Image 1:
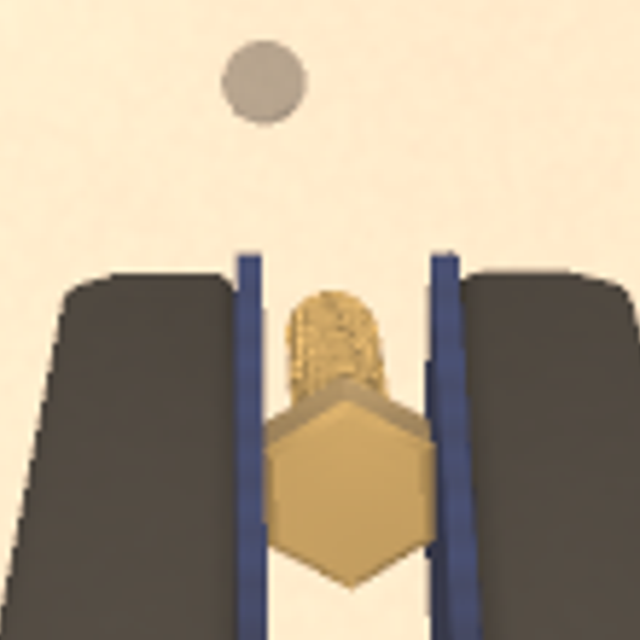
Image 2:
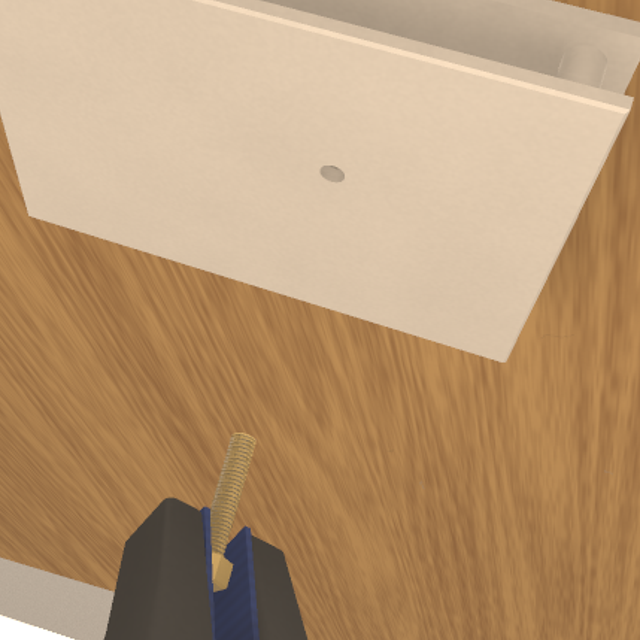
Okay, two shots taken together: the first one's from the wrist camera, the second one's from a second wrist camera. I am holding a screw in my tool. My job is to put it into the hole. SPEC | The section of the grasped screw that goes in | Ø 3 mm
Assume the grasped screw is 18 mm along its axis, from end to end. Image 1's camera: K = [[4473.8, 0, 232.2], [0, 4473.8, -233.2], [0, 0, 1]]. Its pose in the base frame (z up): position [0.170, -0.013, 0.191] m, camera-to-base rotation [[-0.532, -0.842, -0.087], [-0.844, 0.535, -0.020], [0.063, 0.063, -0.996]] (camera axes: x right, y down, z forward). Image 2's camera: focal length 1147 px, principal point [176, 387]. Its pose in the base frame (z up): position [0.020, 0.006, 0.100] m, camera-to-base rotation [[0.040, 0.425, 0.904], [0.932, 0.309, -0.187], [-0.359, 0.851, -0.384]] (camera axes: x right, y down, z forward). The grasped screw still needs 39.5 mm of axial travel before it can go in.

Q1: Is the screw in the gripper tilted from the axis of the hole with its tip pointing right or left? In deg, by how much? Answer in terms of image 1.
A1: Right, 3°
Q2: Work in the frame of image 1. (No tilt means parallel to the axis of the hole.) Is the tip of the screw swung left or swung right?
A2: It's swung right.
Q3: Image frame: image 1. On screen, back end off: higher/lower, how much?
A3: Lower, 4°
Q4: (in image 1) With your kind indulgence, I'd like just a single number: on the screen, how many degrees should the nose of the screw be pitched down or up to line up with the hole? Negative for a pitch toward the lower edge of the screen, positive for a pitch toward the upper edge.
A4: -4°
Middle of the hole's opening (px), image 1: [264, 82]
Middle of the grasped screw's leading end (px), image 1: [332, 334]
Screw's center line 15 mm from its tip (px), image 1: [346, 469]
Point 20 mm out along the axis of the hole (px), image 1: [303, 156]
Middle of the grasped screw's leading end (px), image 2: [244, 438]
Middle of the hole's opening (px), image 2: [332, 173]
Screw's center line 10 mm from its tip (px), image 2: [221, 517]
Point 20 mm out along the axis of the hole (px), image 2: [282, 300]
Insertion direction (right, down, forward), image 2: [0.36, -0.85, 0.38]
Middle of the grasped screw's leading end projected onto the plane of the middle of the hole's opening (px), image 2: [348, 169]
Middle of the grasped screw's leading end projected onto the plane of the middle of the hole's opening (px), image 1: [248, 149]
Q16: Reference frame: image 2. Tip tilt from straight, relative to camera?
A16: 2° away from the camera.
